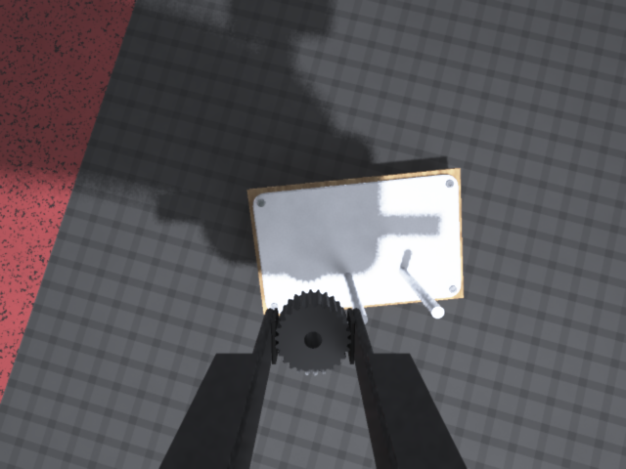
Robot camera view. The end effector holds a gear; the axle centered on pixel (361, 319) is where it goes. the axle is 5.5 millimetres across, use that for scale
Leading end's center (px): (312,321)
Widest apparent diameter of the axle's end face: 12 px
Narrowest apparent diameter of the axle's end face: 11 px
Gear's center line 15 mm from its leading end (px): (313,336)
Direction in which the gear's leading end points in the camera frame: [0.00, -0.16, 0.99]
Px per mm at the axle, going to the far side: 2.1
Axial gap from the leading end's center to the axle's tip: 0.0019 m
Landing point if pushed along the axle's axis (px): (312,319)
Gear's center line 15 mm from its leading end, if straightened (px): (312,337)

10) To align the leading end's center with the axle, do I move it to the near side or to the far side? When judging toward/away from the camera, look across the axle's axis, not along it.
Far side

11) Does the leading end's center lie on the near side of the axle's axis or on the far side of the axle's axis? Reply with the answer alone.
Near side
